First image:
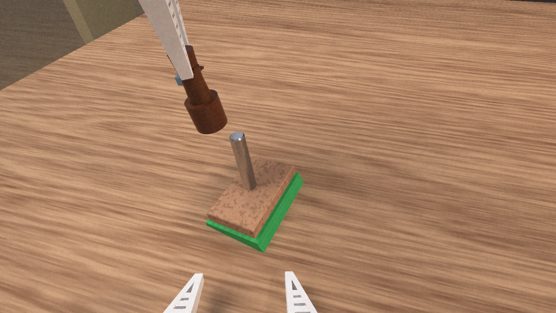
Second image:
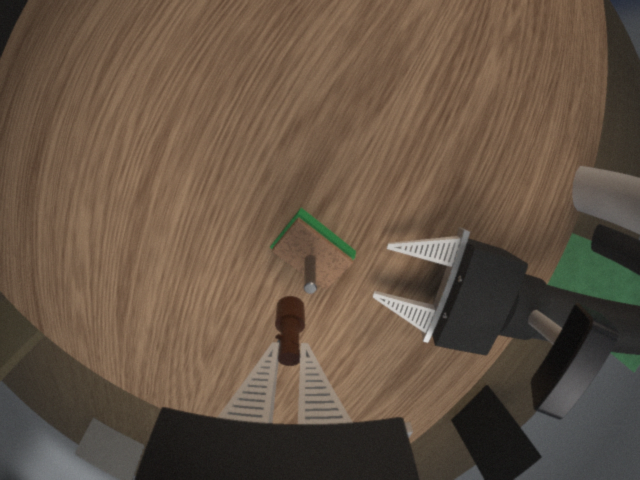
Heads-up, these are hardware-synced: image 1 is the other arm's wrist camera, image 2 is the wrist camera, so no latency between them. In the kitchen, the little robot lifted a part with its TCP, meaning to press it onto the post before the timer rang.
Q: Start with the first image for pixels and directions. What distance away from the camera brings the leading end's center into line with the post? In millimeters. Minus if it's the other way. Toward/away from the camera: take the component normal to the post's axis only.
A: -14.8

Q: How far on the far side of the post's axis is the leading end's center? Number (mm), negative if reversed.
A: 14.8

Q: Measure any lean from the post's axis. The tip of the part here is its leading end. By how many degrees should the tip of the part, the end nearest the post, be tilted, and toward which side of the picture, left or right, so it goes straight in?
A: 4° to the left
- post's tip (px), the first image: (236, 135)
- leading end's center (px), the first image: (212, 124)
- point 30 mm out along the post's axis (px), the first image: (223, 88)
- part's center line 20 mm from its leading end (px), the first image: (199, 96)
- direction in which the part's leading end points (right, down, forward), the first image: [0.18, 0.70, 0.69]
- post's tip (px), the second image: (310, 288)
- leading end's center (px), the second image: (290, 306)
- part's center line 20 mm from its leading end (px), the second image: (290, 327)
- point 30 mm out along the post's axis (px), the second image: (310, 317)
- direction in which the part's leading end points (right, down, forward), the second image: [-0.07, -0.45, 0.89]
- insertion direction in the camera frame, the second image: [-0.03, -0.38, 0.92]
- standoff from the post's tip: 2.5 mm
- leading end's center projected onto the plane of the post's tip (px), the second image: (290, 304)
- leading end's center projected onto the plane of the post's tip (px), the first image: (213, 127)

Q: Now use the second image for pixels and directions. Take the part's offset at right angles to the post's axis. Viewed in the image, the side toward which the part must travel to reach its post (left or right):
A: Right

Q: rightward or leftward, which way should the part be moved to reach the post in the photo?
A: rightward
